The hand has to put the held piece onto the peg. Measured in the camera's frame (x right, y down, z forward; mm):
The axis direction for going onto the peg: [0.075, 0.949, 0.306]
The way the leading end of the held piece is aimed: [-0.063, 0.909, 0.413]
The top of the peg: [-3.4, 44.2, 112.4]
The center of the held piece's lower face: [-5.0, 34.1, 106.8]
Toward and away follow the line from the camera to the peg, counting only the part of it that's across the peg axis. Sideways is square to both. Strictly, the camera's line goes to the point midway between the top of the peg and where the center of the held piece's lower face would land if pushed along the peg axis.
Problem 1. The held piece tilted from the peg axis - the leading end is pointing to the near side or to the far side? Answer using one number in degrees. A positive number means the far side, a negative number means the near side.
+7
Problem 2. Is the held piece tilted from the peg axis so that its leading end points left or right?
left
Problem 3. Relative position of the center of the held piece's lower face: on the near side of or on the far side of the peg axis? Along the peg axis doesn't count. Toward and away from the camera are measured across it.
near side
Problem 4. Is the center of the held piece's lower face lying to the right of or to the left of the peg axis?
left
